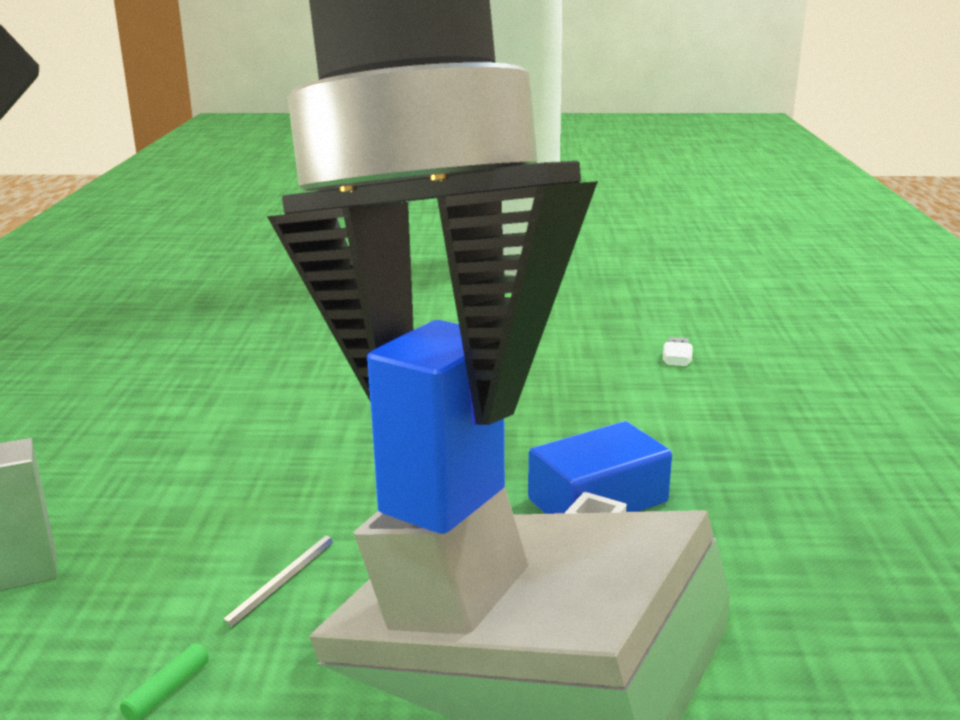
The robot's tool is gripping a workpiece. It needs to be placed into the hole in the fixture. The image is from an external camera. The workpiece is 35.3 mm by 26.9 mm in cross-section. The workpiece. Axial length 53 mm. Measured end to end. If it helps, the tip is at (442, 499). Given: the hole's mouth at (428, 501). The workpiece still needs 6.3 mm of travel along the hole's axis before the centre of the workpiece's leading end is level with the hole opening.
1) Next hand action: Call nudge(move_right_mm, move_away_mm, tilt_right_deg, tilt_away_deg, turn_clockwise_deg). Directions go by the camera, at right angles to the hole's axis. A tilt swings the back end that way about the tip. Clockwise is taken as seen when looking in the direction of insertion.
nudge(-4.5, 18.5, -14, 10, -5)
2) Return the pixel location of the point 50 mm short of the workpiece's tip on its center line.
(437, 352)
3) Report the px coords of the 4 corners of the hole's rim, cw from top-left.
(364, 529), (423, 478), (490, 475), (433, 528)
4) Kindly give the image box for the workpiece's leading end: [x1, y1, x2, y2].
[378, 468, 504, 535]
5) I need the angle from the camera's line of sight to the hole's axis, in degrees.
69°
